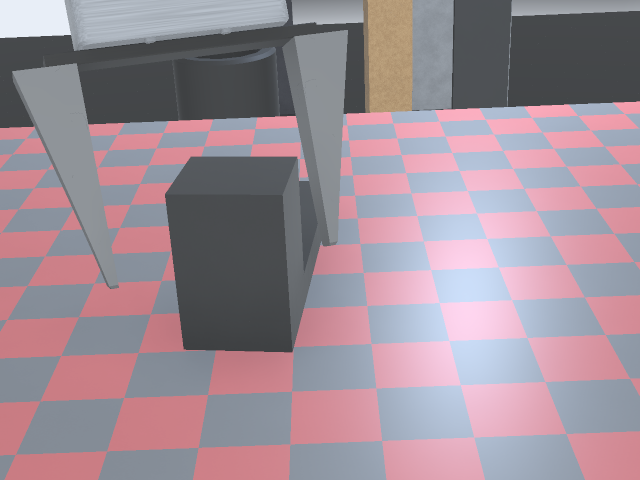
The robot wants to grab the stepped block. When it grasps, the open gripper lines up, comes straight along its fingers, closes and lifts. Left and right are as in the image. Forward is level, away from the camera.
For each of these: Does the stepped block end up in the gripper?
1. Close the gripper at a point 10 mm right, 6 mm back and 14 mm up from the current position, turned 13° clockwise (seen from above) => Yes.
